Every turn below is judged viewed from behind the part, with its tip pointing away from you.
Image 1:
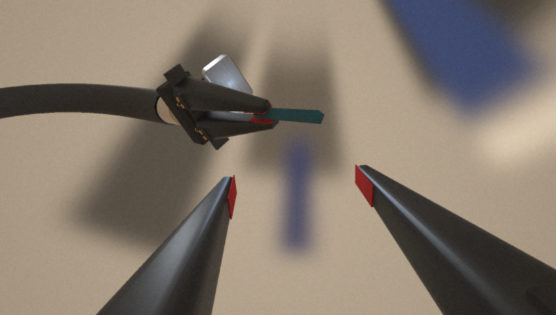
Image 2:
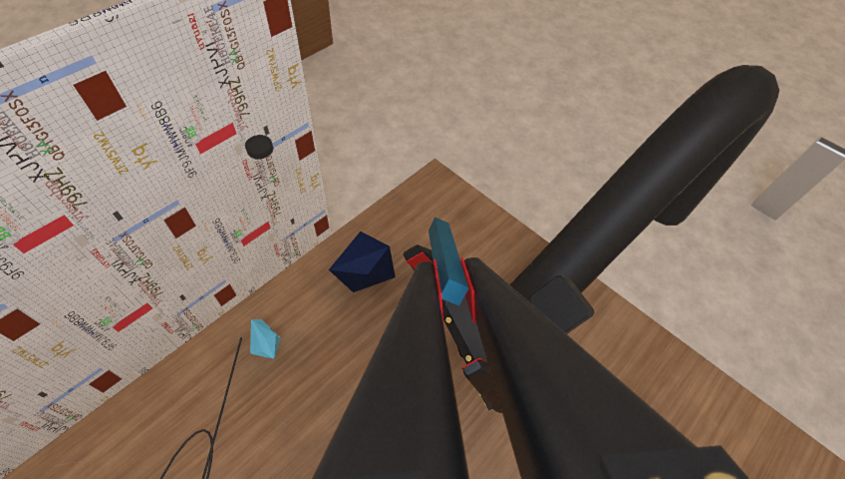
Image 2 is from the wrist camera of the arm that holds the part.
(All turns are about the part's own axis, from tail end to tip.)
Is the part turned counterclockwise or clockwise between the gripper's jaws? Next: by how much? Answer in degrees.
29° clockwise
